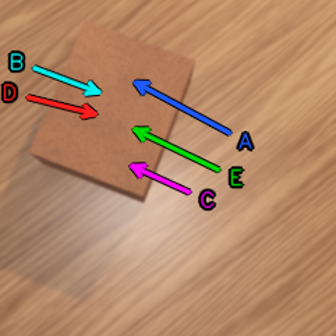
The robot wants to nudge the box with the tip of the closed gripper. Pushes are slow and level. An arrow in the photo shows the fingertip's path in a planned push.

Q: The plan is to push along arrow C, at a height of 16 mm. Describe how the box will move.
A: It slides, and turns clockwise by about 25° (seen from above).

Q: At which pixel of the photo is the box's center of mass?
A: (115, 114)

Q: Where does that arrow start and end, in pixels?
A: From (188, 192) to (132, 166)
